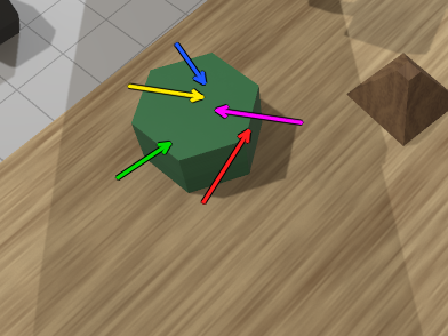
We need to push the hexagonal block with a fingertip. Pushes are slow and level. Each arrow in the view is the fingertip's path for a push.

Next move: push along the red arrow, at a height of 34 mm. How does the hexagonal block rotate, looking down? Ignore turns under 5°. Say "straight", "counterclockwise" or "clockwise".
counterclockwise
